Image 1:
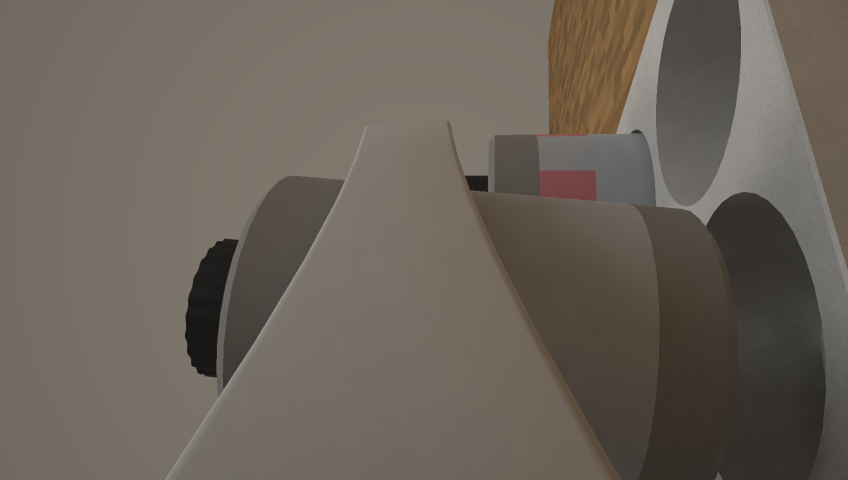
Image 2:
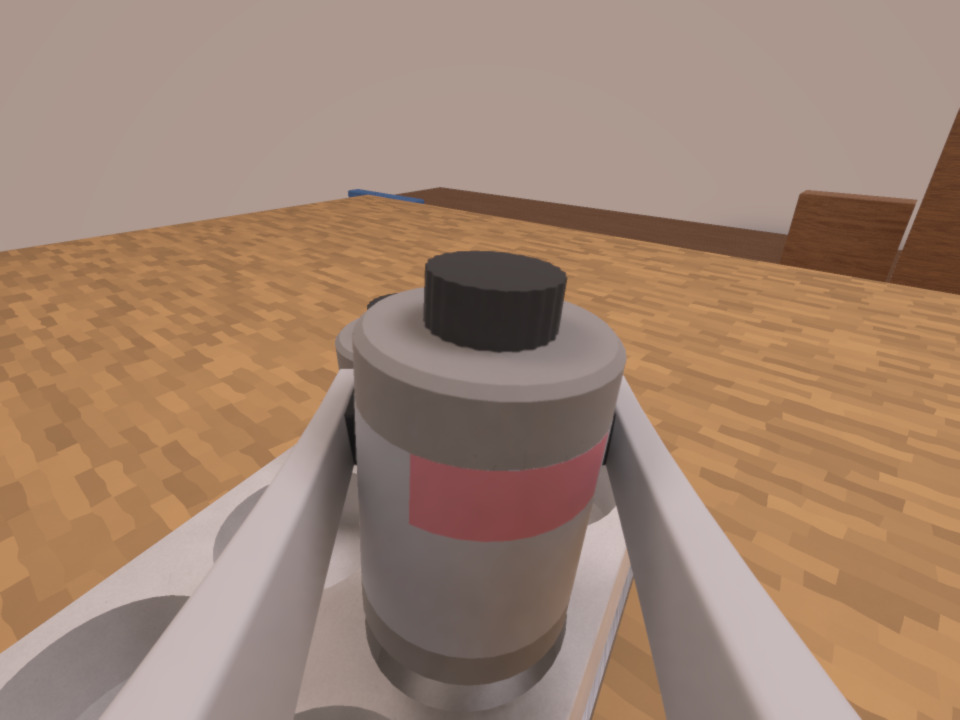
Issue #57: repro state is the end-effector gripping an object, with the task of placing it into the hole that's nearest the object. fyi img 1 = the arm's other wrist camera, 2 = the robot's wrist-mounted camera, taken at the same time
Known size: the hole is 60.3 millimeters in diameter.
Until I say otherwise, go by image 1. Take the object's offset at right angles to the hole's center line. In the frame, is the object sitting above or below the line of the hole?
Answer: Below

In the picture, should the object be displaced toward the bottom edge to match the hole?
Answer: No

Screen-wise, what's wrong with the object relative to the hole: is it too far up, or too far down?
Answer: It's too far down on the screen.

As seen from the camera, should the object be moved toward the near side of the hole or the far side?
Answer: far

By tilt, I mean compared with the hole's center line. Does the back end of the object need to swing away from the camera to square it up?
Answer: Yes

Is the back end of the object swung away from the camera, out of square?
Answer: No

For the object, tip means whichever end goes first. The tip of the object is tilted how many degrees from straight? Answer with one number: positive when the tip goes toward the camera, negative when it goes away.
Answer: -2°

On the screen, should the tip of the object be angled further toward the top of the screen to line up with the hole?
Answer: Yes
